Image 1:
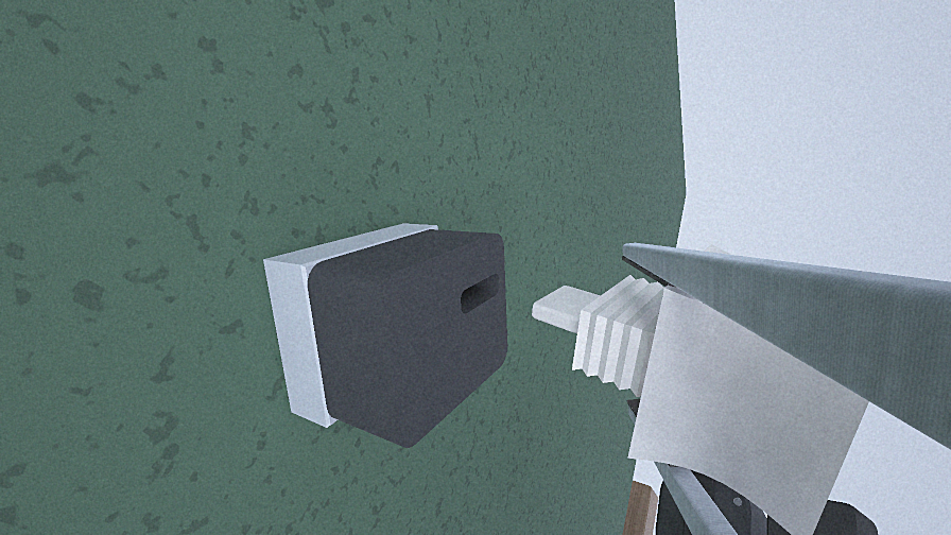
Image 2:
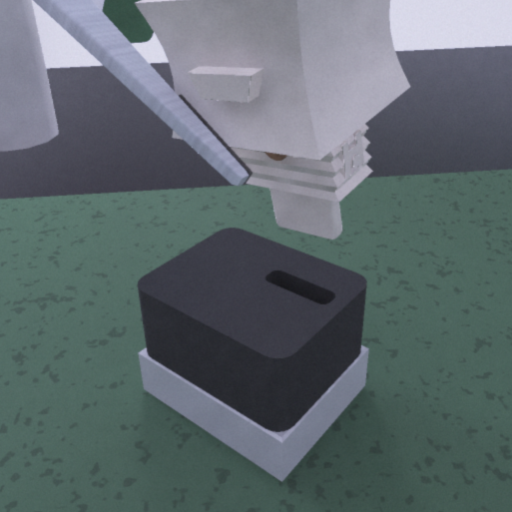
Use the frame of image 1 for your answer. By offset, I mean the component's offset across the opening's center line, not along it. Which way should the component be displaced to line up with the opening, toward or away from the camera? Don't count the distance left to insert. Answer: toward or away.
toward

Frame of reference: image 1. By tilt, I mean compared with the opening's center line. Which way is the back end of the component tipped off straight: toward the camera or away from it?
The back end is tipped toward the camera.

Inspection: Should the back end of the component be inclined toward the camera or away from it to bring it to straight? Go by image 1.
The back end should be inclined 2.9° away from the camera.

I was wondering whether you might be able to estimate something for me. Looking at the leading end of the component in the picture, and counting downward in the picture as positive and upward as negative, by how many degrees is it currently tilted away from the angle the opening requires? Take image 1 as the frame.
-9.3°

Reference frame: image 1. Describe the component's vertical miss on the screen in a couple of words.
Too far up
